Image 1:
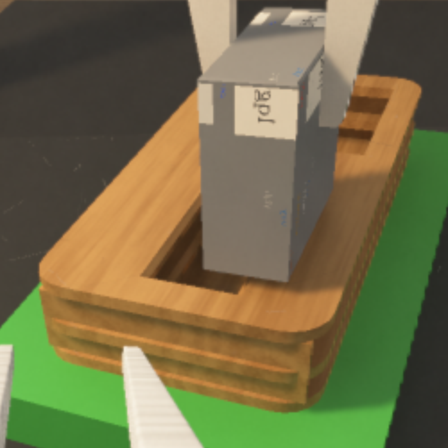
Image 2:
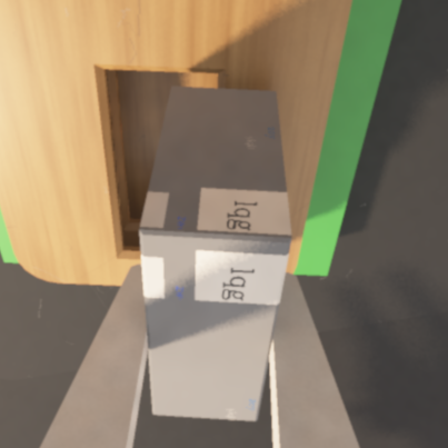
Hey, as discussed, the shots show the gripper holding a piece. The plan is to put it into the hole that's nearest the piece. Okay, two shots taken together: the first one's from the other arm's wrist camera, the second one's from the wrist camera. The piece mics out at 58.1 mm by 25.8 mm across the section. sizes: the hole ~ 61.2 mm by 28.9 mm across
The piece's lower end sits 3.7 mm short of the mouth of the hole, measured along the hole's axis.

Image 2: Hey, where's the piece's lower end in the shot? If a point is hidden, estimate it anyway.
(218, 186)

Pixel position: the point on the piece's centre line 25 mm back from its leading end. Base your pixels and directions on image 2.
(214, 242)

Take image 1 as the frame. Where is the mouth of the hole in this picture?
(223, 231)

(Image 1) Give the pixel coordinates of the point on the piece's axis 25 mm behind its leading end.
(274, 154)

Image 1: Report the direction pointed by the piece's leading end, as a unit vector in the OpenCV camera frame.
[0.09, 0.74, 0.67]

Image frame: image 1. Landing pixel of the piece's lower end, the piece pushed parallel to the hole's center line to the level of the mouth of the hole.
(271, 238)

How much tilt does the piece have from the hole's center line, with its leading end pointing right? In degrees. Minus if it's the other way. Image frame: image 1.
1.2

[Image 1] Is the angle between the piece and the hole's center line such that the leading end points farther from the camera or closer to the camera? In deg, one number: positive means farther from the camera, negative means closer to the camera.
-0.5

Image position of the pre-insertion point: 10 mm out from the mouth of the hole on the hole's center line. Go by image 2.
(160, 198)

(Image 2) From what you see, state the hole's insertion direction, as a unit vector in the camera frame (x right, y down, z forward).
[0.03, -0.70, 0.72]

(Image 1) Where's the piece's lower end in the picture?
(272, 228)

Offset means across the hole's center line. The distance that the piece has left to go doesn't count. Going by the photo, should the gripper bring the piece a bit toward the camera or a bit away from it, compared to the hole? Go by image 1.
A bit away from the camera, 4 mm.

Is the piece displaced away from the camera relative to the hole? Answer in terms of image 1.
No

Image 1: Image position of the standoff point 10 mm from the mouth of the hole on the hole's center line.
(224, 204)

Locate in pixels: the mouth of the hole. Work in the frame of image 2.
(163, 178)

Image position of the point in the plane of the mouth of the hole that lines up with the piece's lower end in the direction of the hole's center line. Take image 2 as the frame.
(218, 179)

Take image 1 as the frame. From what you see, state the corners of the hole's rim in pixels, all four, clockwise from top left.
(212, 183), (290, 194), (237, 290), (148, 274)

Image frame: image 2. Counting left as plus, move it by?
16 mm

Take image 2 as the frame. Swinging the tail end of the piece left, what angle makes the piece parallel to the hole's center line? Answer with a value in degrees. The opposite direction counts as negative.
-1.3
